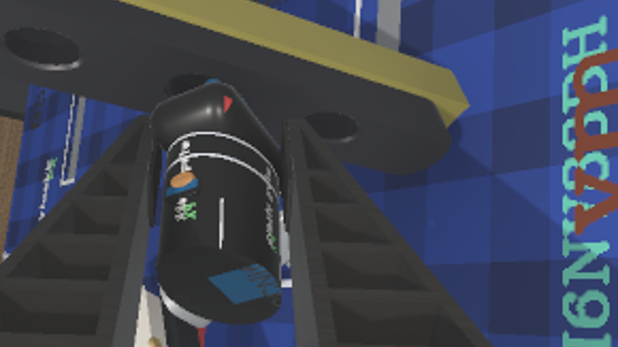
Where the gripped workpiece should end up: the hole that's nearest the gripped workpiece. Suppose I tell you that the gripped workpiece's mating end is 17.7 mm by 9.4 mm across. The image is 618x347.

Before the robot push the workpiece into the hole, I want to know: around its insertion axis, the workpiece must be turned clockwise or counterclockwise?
Counterclockwise
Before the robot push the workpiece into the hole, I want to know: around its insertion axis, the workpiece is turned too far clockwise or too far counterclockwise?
Too far clockwise
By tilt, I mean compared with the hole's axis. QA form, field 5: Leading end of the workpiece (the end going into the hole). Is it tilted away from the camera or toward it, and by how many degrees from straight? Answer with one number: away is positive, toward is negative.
3°
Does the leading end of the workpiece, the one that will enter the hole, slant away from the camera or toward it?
away
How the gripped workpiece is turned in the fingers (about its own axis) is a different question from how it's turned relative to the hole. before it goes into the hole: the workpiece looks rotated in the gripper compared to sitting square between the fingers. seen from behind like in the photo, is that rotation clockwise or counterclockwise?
counterclockwise
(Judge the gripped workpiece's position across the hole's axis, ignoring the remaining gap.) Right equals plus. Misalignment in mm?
5 mm
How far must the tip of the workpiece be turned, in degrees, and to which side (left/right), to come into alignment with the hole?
12 degrees, left
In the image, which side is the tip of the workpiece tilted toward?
Right
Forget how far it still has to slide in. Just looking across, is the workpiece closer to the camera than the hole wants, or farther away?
farther away
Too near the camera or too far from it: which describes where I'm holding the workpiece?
Too far from it.
